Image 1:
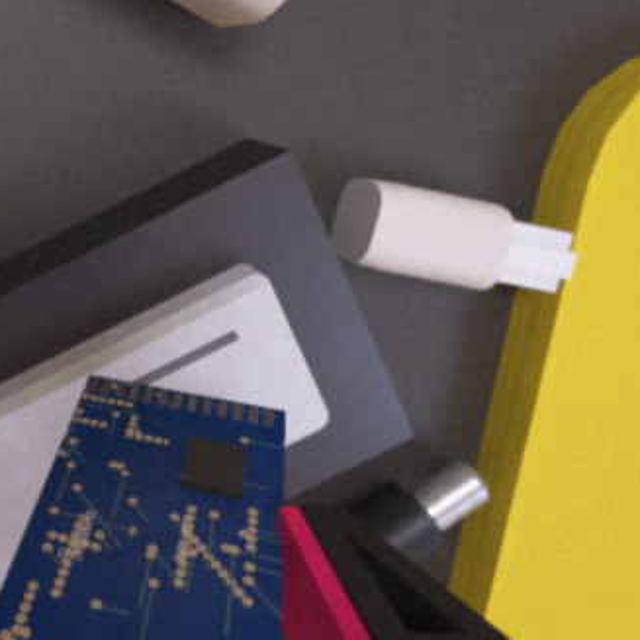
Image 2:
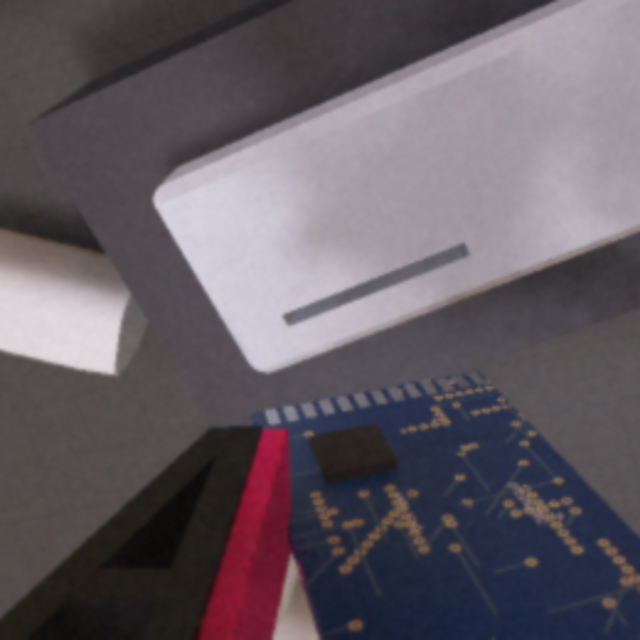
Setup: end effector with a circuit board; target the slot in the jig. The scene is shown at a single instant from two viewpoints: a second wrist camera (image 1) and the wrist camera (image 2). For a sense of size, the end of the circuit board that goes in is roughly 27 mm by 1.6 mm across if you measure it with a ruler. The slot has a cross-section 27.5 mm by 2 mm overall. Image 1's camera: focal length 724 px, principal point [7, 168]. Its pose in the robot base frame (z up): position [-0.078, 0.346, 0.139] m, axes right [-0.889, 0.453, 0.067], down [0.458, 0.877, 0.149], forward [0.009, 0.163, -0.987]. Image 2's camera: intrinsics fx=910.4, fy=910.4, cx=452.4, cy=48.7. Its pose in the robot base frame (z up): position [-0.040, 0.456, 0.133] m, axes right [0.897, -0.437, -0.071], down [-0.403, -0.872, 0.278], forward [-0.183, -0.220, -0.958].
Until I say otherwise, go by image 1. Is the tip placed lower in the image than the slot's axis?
no

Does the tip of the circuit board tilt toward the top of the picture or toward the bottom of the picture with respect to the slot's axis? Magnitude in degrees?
up, 12°

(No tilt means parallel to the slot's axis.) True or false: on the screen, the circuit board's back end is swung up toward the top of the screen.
False

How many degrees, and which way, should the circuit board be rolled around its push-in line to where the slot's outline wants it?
26° counterclockwise.

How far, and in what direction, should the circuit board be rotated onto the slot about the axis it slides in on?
26 degrees counterclockwise

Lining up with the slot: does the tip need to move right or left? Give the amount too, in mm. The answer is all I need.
right, 2.1 mm

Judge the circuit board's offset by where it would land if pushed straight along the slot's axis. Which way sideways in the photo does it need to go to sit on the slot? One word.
right

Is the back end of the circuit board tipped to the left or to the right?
left

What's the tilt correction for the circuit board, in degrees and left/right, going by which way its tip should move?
24° left
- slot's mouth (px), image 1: [163, 371]
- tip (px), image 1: [183, 395]
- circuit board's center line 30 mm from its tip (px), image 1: [144, 572]
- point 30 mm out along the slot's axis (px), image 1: [229, 473]
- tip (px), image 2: [369, 396]
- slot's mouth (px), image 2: [374, 285]
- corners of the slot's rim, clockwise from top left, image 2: [281, 314], [464, 242], [471, 255], [288, 327]
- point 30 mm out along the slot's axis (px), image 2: [328, 441]
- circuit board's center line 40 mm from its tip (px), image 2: [509, 617]
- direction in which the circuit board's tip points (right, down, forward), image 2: [-0.35, -0.06, 0.94]
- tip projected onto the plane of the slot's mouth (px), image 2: [390, 314]
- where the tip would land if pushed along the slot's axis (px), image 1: [151, 347]
